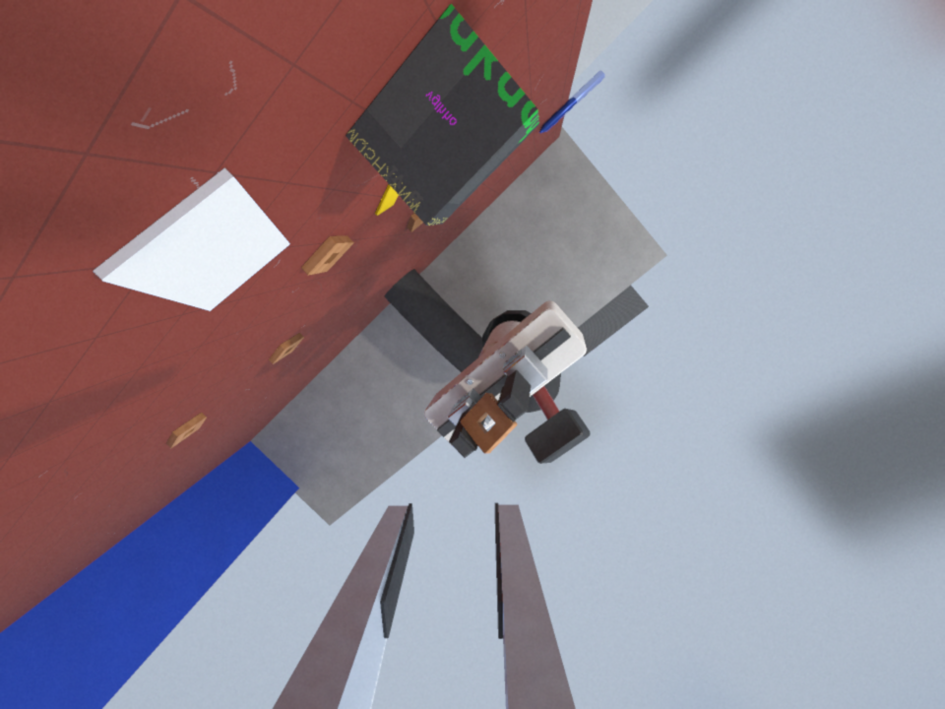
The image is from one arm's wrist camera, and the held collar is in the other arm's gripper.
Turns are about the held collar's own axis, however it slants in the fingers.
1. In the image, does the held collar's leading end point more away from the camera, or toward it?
toward
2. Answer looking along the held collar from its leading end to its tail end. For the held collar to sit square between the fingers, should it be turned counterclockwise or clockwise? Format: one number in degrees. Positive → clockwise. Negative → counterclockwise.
+9
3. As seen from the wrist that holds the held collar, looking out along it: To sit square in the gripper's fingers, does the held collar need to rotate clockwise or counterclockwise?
counterclockwise
